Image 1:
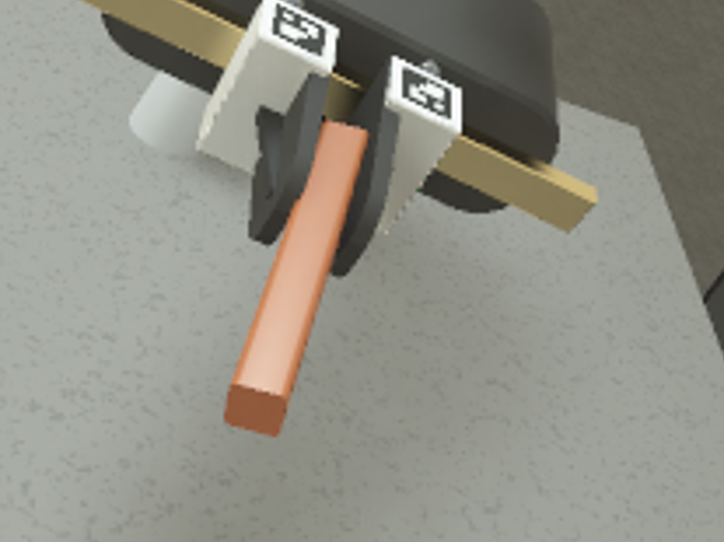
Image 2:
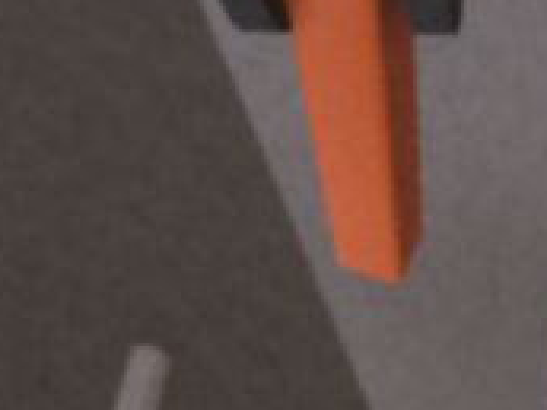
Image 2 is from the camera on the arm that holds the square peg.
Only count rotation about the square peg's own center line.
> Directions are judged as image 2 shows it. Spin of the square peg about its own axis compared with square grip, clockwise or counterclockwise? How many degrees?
18 degrees clockwise
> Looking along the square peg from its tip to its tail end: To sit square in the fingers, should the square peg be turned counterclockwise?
No
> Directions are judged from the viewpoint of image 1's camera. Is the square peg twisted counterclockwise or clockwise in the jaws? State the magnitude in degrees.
18 degrees counterclockwise
